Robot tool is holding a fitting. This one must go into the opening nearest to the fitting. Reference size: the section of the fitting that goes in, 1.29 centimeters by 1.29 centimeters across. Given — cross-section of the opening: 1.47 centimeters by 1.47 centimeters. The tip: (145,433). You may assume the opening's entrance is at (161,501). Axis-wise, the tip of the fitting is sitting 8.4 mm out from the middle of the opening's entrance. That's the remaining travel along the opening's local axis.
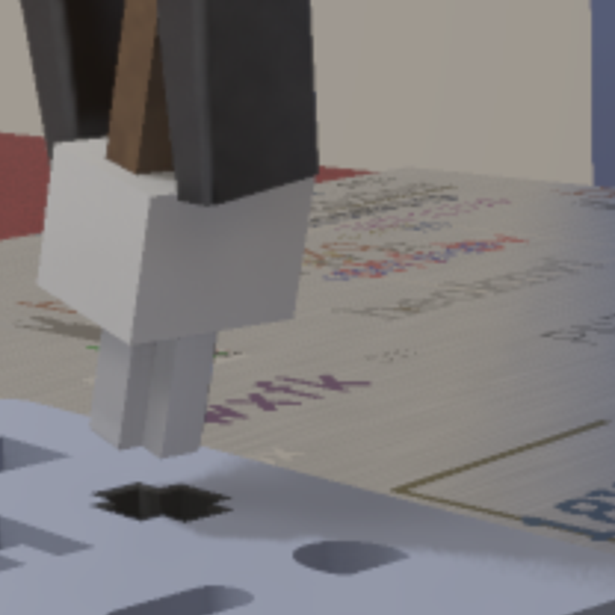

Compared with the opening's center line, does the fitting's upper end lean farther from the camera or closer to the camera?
closer
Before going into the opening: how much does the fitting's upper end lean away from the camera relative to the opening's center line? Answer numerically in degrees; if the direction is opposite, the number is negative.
-11
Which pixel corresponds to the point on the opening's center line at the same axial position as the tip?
(159,433)
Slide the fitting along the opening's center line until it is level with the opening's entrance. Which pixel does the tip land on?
(146,501)
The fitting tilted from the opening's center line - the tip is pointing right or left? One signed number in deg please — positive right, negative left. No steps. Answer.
-8
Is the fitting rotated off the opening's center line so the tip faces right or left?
left
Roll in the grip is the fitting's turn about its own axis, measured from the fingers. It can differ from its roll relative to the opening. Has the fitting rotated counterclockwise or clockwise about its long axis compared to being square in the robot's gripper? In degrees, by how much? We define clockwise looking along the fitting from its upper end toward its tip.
0°
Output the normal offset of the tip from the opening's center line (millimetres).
1.7
